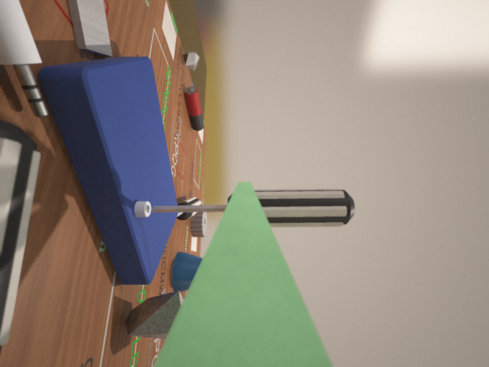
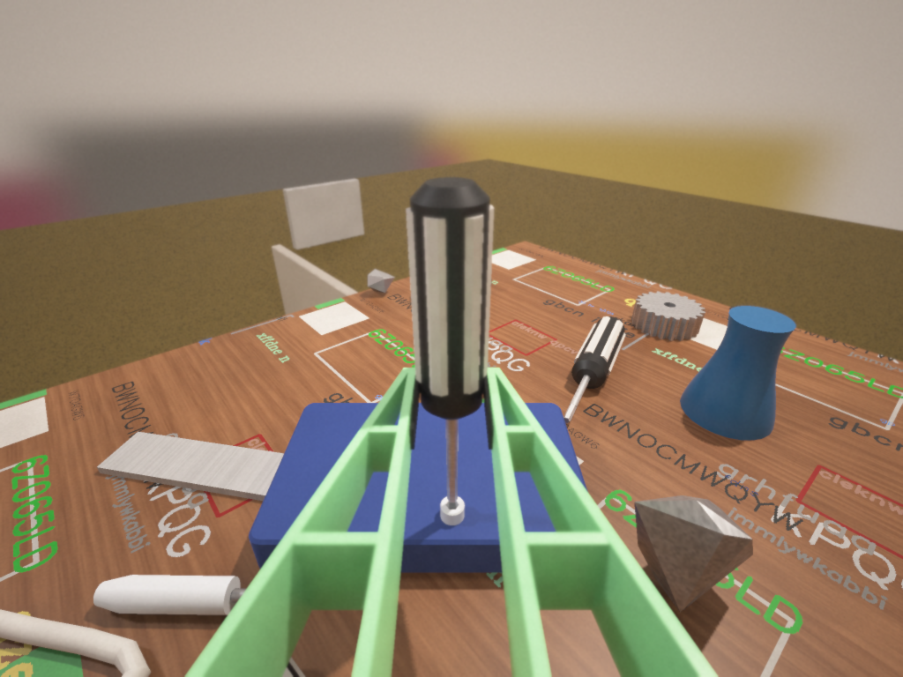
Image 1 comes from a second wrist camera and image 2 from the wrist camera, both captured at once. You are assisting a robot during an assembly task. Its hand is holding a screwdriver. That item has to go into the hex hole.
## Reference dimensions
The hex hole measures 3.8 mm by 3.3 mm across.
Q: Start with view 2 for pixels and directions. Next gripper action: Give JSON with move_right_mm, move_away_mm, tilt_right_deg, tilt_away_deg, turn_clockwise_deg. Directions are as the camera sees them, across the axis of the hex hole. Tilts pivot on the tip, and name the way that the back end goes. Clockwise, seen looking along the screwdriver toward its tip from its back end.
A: {"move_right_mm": 0.0, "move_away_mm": 0.1, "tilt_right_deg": 0, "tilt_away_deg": 0, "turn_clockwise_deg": 0}
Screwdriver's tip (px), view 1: (153, 209)
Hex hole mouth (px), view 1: (148, 209)
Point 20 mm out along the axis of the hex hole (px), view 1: (192, 208)
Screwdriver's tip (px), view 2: (452, 499)
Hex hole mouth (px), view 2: (452, 504)
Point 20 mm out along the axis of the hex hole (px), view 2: (452, 454)
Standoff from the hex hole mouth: 2.4 mm
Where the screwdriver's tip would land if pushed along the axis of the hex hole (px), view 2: (452, 504)
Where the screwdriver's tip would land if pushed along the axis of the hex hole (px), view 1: (148, 209)
